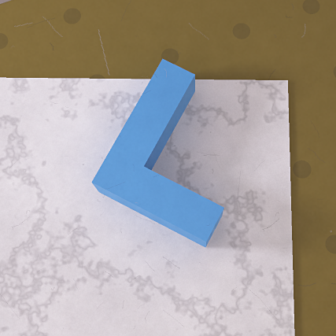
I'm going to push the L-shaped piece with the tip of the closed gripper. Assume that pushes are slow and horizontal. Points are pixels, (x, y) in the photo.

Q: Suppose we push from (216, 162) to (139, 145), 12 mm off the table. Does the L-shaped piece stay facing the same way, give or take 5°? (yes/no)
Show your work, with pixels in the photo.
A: In the photo, it goes mostly left.
The center of mass is at (157, 161).
The push's line passes above the center of mass.
Pushing left, above the center of mass, turns it counterclockwise.
Answer: no
